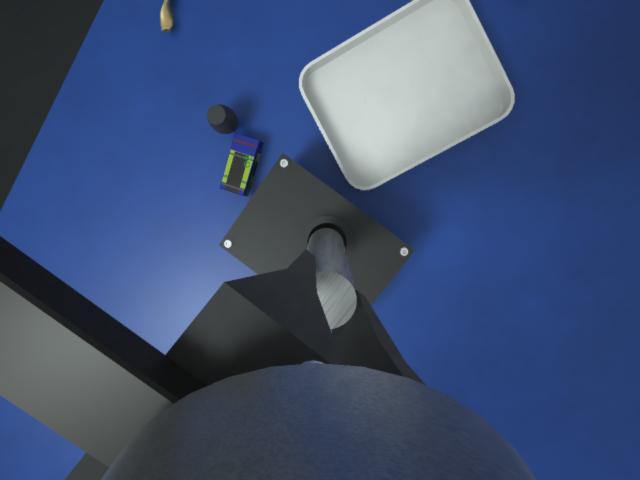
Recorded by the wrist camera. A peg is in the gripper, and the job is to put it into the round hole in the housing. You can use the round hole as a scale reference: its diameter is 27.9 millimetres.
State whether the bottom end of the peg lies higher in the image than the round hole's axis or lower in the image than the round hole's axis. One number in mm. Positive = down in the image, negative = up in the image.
0.6
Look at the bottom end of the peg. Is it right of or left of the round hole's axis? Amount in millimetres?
0.3 mm right
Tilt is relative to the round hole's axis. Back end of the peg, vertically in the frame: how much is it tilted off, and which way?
5.8°, down
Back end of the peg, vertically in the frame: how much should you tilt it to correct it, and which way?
5.8°, up
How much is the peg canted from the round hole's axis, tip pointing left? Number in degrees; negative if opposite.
4.2
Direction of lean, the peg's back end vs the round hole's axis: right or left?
Right
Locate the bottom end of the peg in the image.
x=326, y=245
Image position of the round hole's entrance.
x=327, y=242
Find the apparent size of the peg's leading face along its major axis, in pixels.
35
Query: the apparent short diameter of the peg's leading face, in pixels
34
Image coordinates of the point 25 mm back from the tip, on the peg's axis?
x=326, y=254
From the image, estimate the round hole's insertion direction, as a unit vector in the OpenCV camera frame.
[0.09, -0.09, 0.99]
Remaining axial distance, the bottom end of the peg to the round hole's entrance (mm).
Can't tell exactly from nearly end-on: about 0 to 22 mm. A look from the side would settle it.
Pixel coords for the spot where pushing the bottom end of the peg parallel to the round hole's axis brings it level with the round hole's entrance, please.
x=327, y=243
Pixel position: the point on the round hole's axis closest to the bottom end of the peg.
x=325, y=244
